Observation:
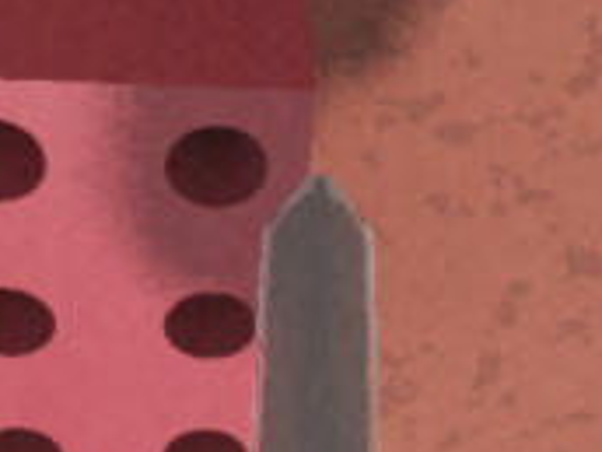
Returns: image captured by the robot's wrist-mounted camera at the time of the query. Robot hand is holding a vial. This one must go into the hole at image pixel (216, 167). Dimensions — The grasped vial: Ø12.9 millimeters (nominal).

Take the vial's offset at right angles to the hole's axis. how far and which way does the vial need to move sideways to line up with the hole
12.9 mm left
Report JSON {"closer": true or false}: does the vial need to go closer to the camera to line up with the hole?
{"closer": false}
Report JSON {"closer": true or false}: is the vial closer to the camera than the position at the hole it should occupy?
{"closer": true}
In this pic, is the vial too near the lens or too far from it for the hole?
Too near
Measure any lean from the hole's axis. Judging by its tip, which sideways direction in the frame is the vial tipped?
Right
